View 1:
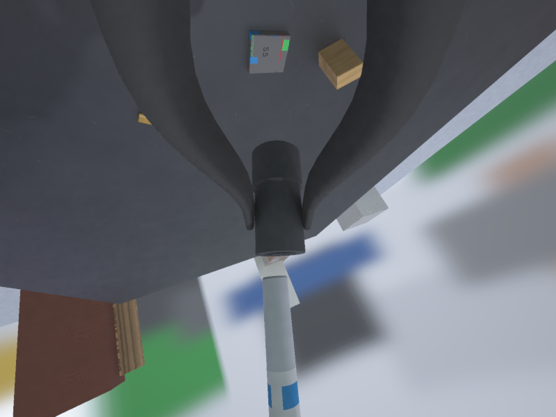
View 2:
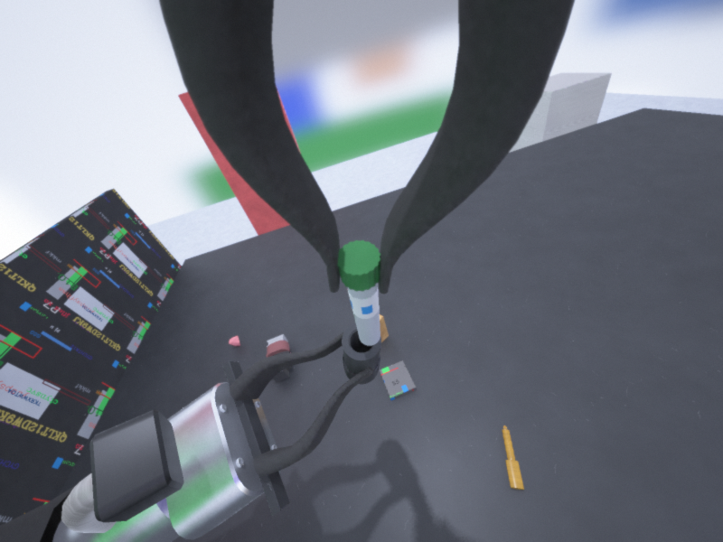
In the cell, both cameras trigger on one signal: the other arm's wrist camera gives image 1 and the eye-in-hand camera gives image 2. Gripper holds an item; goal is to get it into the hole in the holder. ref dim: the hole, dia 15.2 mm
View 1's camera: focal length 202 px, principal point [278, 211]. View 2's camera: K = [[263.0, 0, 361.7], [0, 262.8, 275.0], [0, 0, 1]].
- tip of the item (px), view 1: [274, 276]
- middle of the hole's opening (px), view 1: [280, 253]
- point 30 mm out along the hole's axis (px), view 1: [283, 319]
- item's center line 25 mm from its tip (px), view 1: [278, 333]
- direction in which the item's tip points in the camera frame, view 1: [-0.08, -0.92, 0.37]
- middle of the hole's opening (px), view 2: [361, 340]
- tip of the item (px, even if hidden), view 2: [369, 335]
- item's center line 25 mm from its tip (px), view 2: [367, 318]
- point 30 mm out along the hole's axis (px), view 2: [361, 320]
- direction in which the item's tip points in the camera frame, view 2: [0.08, 0.56, 0.82]
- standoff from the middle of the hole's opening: 11.0 mm
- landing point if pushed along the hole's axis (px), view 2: [369, 342]
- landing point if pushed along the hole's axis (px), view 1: [273, 254]
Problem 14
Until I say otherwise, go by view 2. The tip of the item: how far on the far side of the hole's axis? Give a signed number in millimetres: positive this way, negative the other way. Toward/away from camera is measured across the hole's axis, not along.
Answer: -0.8
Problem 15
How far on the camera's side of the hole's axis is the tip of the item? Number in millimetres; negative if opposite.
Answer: 0.8
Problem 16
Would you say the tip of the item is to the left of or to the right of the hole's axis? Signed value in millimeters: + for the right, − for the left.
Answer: 5.0
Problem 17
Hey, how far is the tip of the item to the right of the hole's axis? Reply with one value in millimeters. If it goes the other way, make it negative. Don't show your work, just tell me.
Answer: 5.0
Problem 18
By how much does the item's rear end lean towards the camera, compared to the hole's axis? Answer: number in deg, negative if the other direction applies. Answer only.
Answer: 0
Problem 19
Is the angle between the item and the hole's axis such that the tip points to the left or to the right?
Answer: right
